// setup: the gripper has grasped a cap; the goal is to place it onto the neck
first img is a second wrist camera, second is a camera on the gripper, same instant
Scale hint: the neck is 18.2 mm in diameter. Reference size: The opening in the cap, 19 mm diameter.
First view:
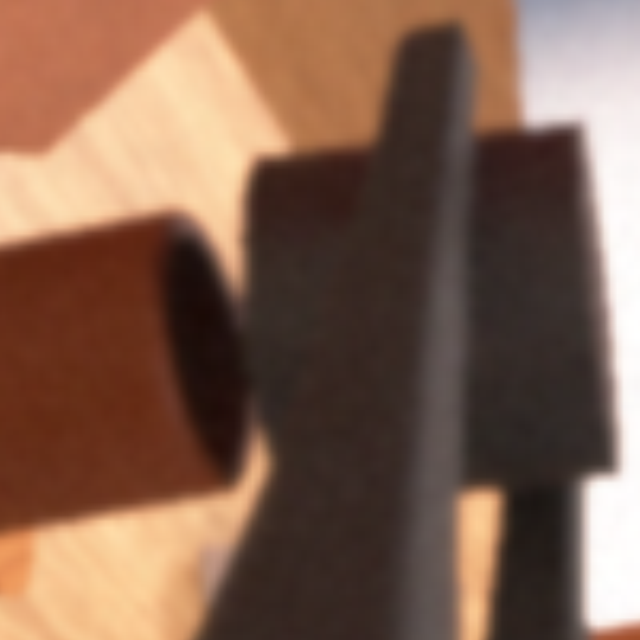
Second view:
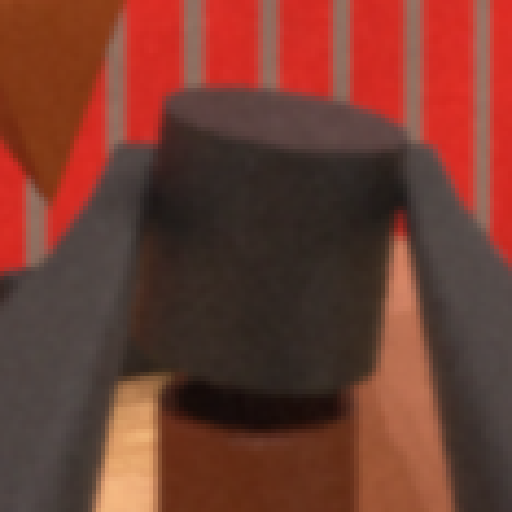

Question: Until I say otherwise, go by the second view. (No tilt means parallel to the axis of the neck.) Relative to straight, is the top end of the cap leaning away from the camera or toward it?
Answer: It leans 3 degrees away from the camera.

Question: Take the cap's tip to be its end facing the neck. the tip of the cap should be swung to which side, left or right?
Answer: right
